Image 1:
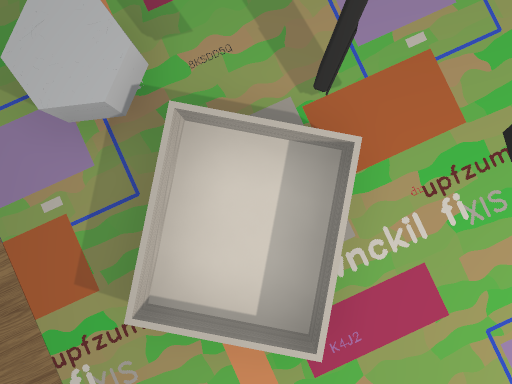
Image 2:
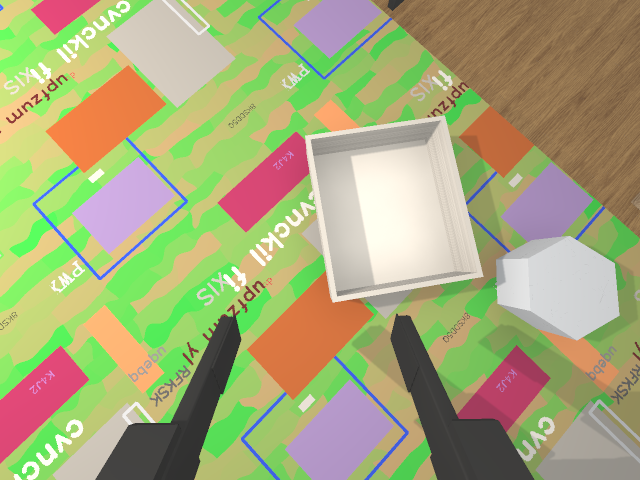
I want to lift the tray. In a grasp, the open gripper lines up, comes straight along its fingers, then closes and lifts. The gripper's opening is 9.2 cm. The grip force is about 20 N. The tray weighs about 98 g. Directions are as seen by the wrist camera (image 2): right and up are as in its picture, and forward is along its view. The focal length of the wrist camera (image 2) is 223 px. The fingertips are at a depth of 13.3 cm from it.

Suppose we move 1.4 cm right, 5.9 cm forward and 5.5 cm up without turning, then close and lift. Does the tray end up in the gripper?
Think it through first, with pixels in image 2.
Open fingertips: [280, 236] and [386, 236]
Their height above the table: 1.8 cm
Way in: clear.
The fingers overlap it by 2.5 cm from their tips.
Width at the pads: 0.8 cm
Once gripped, the pads press on it head-on.
Weight: about 98 g
Center of mass: [383, 210]
The pads can hold that.
Answer: Yes.

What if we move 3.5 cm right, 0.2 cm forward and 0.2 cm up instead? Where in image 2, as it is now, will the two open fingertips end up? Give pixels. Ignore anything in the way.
[298, 323] and [449, 322]

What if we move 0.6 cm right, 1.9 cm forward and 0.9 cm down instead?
[257, 329] and [392, 328]

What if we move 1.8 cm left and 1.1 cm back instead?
[198, 335] and [366, 334]

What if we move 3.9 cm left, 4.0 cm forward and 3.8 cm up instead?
[206, 257] and [325, 257]

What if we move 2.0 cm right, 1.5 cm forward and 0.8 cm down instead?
[276, 330] and [414, 329]

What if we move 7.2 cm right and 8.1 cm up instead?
[360, 190] and [513, 190]

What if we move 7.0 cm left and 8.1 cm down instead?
[120, 463] and [275, 461]

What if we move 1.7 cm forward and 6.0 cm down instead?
[247, 407] and [384, 406]
